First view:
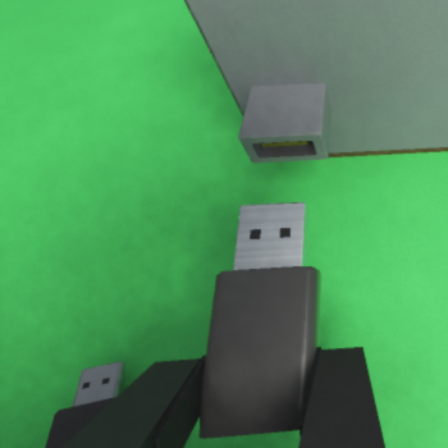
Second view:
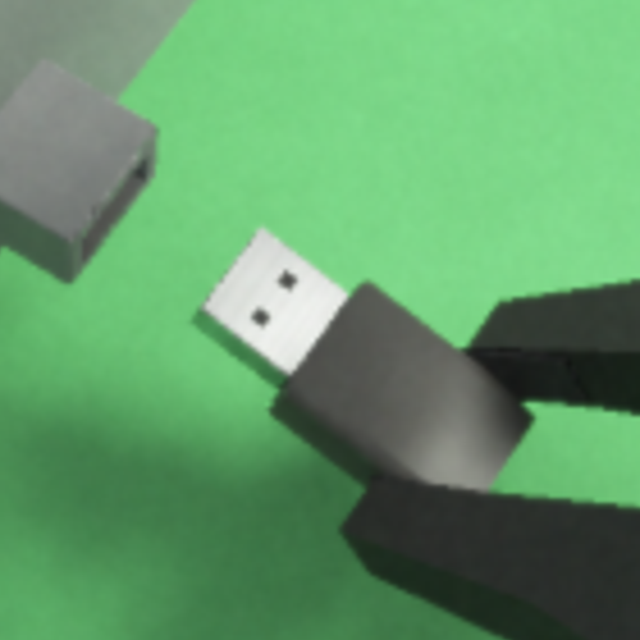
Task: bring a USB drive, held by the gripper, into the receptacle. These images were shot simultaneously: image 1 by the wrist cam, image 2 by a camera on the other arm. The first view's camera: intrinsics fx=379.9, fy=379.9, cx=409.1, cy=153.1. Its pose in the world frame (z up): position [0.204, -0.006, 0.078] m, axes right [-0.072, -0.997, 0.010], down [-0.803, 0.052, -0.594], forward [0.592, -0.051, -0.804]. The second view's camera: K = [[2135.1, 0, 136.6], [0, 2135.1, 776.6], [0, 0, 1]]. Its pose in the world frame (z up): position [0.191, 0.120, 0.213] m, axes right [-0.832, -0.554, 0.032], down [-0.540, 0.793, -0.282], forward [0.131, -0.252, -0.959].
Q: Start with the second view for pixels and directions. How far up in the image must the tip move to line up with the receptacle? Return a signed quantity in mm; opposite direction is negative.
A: 0
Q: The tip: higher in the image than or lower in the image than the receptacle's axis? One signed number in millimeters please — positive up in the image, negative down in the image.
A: 0
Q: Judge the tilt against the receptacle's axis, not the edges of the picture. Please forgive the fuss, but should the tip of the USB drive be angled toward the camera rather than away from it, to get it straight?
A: No
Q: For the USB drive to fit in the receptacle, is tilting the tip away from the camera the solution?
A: Yes
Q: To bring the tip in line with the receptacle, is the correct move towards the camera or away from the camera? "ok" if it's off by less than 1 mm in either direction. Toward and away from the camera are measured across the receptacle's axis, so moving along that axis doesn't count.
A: ok
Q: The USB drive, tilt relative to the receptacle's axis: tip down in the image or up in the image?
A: up
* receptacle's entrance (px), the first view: x=285, y=149
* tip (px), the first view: x=275, y=206
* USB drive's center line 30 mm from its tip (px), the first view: x=262, y=386
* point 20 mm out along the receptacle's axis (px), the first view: x=271, y=236
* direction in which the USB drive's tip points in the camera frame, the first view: [-0.06, -0.92, 0.39]
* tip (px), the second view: x=224, y=274
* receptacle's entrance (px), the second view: x=115, y=208
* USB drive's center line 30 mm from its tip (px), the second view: x=448, y=446
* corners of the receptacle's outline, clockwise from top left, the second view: x=149, y=151, x=147, y=178, x=81, y=265, x=81, y=239
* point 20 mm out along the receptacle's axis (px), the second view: x=273, y=304
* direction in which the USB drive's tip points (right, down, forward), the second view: [-0.80, -0.59, -0.10]
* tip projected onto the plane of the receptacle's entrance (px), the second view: x=115, y=207
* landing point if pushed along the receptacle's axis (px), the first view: x=284, y=148
